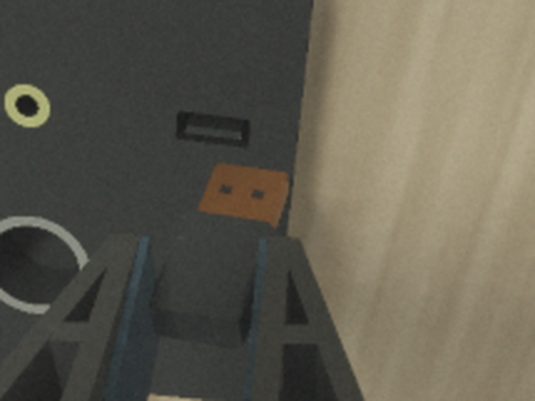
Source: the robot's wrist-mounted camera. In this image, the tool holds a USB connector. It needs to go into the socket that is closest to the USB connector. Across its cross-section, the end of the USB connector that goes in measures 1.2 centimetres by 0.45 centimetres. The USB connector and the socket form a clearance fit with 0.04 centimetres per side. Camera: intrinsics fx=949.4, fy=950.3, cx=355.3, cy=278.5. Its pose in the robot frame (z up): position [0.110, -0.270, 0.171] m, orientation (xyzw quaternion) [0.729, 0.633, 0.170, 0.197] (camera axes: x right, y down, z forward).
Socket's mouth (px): (213, 129)
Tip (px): (253, 176)
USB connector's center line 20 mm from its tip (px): (217, 270)
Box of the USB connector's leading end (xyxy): [216, 161, 289, 190]
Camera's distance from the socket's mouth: 16.9 cm
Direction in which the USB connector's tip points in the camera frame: [0.20, -0.78, 0.59]
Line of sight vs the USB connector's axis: 50°
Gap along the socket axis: 12.6 mm
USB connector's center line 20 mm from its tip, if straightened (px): (240, 232)
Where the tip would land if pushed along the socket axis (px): (259, 146)
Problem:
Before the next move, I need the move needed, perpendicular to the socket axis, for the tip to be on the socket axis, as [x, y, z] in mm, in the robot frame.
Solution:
[-4.3, -7.4, 0.0]
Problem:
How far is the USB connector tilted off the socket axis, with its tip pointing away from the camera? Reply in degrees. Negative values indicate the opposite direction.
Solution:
-25
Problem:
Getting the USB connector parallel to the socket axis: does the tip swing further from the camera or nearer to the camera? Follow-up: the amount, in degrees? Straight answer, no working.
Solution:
25° further
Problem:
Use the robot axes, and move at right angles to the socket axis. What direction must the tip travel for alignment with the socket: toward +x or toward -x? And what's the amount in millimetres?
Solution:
4.3 mm -x
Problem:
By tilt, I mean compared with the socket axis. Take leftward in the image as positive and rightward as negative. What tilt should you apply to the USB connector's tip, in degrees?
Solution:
4°
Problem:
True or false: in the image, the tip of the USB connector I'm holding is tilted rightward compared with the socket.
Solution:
True
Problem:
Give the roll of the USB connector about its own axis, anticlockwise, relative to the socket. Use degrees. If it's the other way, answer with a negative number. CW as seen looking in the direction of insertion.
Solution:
6
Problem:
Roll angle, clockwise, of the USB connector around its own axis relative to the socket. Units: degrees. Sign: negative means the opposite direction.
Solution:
-6
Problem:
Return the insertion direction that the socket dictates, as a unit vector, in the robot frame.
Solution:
[0.00, 0.00, -1.00]
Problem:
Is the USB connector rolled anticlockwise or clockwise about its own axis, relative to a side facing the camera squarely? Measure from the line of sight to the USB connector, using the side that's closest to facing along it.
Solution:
Anticlockwise
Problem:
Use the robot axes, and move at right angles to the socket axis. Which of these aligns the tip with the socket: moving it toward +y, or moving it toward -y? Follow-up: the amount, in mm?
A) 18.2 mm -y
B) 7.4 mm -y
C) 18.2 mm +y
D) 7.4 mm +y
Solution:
B
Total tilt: 25°
